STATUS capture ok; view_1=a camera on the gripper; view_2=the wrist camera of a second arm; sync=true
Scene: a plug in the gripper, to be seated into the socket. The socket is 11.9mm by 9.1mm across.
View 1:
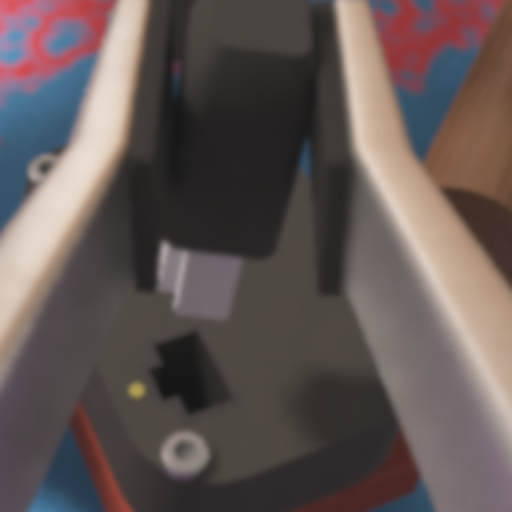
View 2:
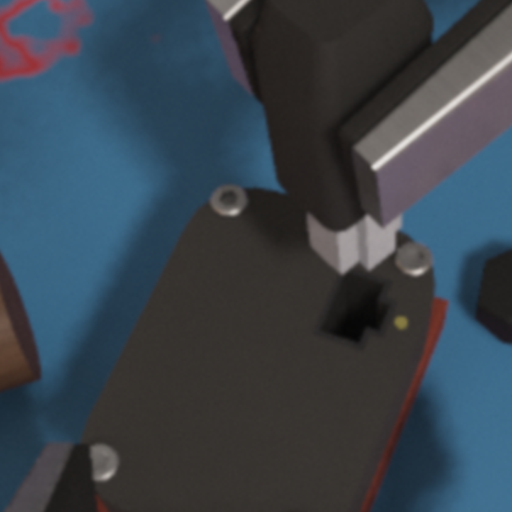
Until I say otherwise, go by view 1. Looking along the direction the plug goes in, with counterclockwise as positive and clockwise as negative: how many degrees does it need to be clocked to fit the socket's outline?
28°
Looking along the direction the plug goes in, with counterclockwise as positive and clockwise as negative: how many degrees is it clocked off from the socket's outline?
-28°
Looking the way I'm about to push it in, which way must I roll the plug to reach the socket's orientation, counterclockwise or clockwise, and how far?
Counterclockwise, 28°.
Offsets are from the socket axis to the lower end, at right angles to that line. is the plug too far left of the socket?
yes
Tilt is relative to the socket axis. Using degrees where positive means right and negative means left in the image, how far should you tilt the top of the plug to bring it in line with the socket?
-2°
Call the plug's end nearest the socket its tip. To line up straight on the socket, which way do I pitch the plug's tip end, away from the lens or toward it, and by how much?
Away from the lens, 2°
